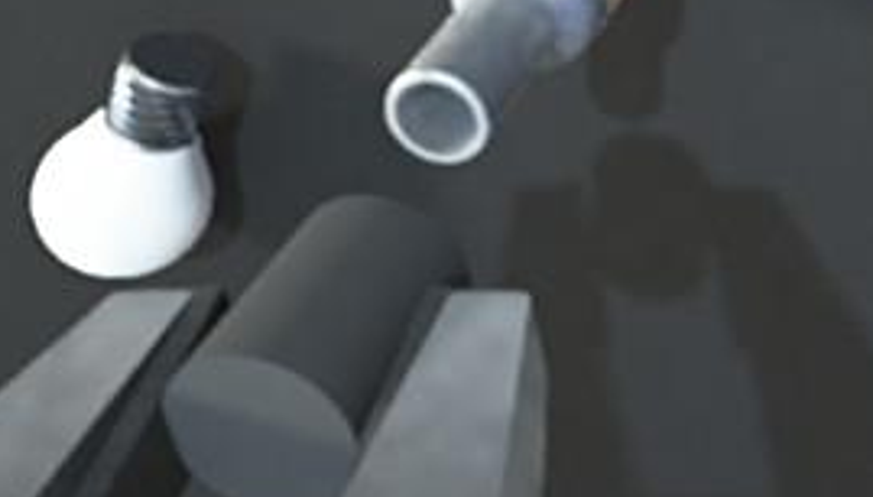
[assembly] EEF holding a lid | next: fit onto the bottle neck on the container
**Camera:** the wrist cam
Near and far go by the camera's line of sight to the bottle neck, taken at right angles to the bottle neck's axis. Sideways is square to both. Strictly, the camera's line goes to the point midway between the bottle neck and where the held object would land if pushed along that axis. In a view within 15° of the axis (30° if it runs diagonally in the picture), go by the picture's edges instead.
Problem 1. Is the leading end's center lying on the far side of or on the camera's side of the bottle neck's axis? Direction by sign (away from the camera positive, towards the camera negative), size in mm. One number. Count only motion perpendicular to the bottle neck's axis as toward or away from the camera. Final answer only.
1.3
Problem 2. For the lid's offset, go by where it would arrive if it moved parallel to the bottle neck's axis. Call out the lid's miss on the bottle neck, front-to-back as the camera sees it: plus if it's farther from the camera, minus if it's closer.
+1.3 mm
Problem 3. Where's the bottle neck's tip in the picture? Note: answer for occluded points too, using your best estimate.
[436, 119]
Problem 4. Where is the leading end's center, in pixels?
[386, 268]
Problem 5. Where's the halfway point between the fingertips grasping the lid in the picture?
[339, 322]
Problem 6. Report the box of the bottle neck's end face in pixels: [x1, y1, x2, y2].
[385, 73, 487, 163]
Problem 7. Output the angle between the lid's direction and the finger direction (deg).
9
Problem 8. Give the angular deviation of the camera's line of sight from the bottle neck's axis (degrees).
40
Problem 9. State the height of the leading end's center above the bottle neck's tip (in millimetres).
18.9
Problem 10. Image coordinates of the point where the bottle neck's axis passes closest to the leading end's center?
[349, 231]
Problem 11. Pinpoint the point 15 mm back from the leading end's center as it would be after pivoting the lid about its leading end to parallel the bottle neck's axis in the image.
[307, 378]
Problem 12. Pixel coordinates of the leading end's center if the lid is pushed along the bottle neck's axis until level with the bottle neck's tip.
[469, 153]
